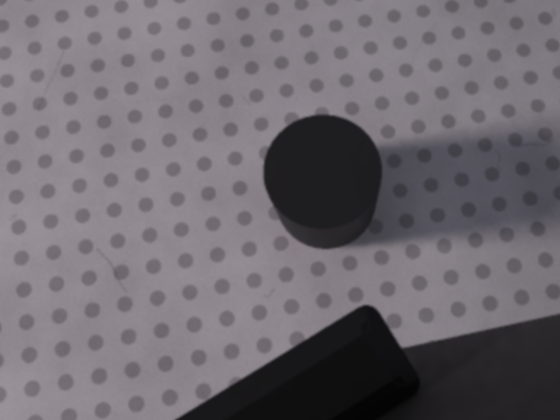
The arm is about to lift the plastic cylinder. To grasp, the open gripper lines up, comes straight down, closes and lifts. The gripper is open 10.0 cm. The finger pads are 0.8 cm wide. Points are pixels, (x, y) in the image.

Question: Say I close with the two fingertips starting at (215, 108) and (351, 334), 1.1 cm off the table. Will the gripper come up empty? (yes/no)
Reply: yes
